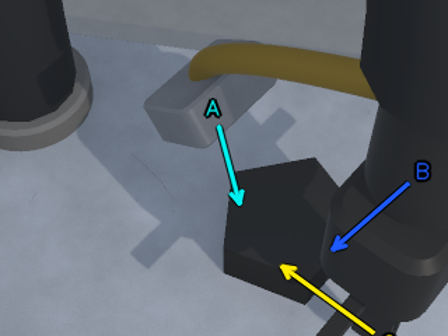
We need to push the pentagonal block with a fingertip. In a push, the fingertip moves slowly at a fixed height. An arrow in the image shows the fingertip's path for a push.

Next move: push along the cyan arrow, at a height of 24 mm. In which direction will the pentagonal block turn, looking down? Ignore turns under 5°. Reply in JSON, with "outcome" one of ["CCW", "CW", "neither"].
{"outcome": "CCW"}
